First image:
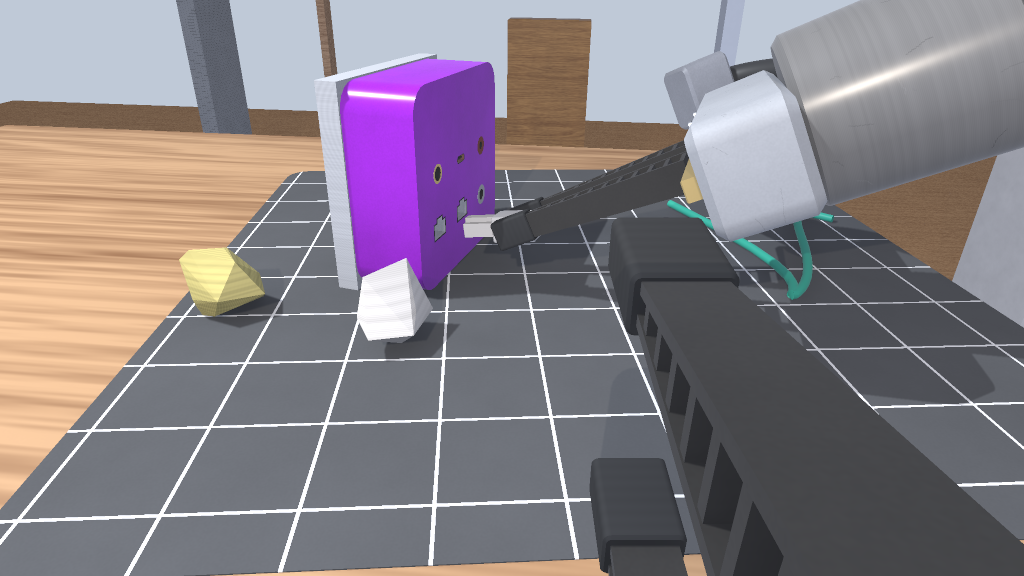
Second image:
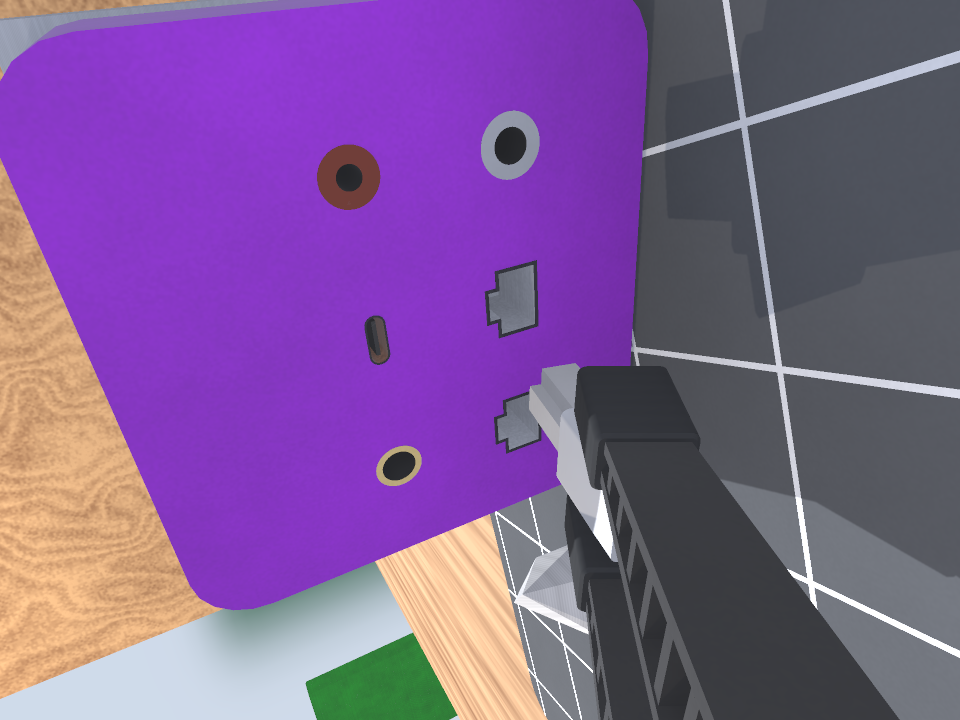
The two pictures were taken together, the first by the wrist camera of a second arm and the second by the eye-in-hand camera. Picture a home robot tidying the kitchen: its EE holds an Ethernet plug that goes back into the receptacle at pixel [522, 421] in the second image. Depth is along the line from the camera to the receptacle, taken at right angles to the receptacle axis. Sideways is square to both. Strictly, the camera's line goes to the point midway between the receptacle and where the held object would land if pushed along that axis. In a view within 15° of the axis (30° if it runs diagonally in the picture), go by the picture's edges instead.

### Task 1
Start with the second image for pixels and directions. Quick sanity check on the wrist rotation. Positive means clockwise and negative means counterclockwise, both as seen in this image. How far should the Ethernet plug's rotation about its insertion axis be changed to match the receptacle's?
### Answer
-4.4°
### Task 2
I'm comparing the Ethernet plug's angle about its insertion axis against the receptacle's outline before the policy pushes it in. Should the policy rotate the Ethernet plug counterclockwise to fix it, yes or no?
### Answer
Yes.
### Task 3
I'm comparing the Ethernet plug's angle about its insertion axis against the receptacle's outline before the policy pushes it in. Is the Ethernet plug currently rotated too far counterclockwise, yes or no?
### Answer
No.
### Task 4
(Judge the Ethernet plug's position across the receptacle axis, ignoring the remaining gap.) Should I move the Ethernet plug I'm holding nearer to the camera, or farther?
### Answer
I should move it farther.
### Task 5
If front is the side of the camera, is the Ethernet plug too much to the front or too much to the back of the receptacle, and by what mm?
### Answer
Too much to the front, 8.5 mm.
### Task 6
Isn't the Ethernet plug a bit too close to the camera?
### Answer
Yes
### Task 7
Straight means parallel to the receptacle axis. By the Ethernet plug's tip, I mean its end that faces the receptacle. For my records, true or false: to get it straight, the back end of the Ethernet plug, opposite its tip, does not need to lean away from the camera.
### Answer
False
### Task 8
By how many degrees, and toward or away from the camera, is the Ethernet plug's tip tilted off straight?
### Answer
5.8 degrees, away from the camera.
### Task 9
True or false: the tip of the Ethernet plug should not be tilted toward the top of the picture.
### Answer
True
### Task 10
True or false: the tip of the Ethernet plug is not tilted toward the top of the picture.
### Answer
False
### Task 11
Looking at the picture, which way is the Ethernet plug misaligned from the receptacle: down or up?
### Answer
Up
